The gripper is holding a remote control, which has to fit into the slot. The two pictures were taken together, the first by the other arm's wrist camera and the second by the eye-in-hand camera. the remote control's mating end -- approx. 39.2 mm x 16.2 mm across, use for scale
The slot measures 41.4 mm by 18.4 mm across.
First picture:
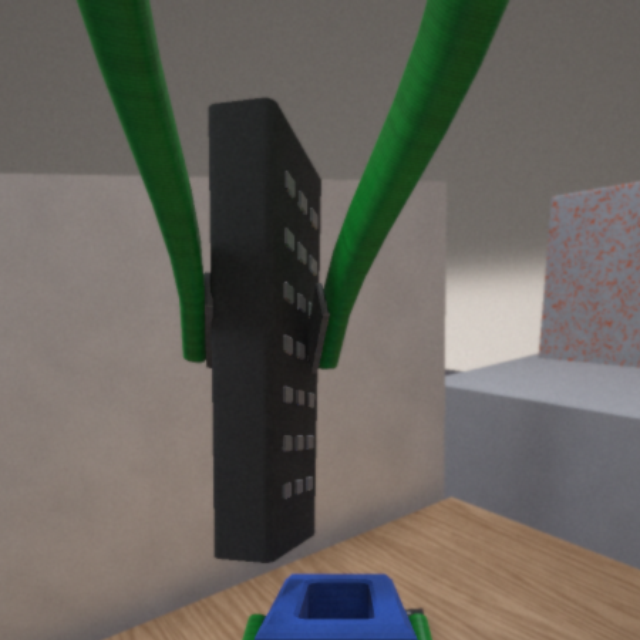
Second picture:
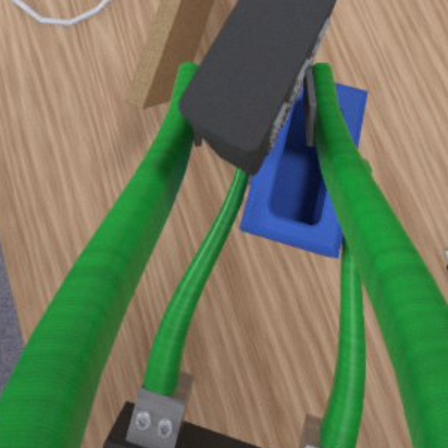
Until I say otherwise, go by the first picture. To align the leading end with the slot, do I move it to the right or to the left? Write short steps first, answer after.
Leading end at [269, 544], slot at [337, 595]
Gap along the axis ≈ 12.6 mm
Pushed straight in, it lands at [270, 588]
Its miss has a component of 67.2 px to the left
Scale that way ≈ 3.61 px/mm
Offset = 67.2 / 3.61 = 18.6 mm
So: right
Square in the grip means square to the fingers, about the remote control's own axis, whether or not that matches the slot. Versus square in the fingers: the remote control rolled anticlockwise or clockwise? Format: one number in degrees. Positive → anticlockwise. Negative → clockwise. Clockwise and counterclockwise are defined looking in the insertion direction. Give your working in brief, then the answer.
Across its leading end, its midline runs from [243, 542] to [296, 547]
Square in the fingers, that would run from [240, 545] to [297, 544]
So it's rolled about 28° clockwise
So: -28
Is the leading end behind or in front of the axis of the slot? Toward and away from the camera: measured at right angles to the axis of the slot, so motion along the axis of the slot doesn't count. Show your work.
Leading end at [269, 544], slot at [337, 595]
Gap along the axis ≈ 12.6 mm
Pushed straight in, it lands at [270, 588]
Its miss has a component of 8.7 px away from the viewer
Scale that way ≈ 0.86 px/mm
Offset = 8.7 / 0.86 = 10.1 mm
So: behind
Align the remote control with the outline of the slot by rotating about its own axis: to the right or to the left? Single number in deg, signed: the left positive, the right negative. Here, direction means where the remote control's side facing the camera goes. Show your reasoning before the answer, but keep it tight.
Across its leading end, its midline runs from [243, 542] to [296, 547]
Matched to the slot, that would run from [241, 544] to [298, 545]
So it's rolled about 13° to the left
So: -13
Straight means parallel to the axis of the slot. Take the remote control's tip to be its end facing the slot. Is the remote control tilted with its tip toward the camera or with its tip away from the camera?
It's tilted 4° with its tip away from the camera.
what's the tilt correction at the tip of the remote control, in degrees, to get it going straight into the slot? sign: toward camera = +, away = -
+4°
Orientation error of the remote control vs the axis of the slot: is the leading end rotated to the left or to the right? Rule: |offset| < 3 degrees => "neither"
neither
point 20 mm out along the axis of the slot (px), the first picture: [337, 522]
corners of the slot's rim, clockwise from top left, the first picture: [308, 579], [368, 579], [376, 618], [296, 618]
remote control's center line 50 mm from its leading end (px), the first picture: [270, 362]
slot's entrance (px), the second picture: [307, 158]
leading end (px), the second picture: [262, 113]
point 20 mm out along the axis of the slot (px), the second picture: [311, 149]
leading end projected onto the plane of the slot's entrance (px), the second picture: [262, 121]
